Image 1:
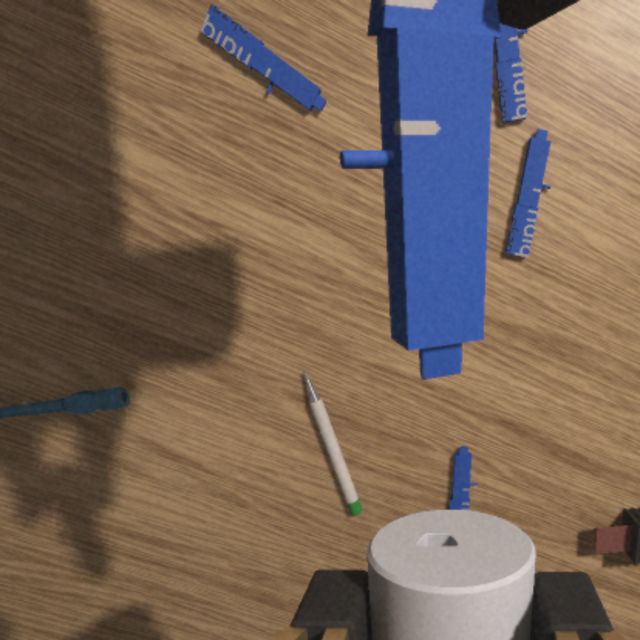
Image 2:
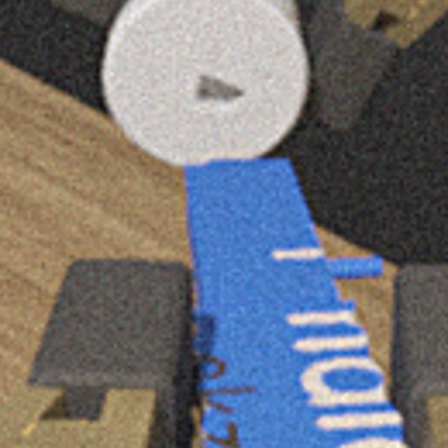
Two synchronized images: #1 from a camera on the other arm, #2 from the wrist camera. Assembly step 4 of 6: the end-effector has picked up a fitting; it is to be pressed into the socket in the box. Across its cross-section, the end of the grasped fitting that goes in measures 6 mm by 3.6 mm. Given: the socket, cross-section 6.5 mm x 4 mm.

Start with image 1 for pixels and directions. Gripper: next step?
Tilt the fitting's tail end 8.7° away from the camera, pivoting on its leading end. Twist it 26.6° clockwise, as seen from its tail end. Shift the fitting 3.7 mm away from the camera. Then guide it straight in.
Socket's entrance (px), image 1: (437, 539)
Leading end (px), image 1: (437, 372)
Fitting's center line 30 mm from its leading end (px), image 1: (435, 116)
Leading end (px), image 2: (232, 173)
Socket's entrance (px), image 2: (217, 95)
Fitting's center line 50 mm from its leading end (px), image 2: (293, 418)
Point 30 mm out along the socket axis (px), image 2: (219, 210)
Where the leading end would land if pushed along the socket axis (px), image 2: (229, 72)
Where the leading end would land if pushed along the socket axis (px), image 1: (437, 550)
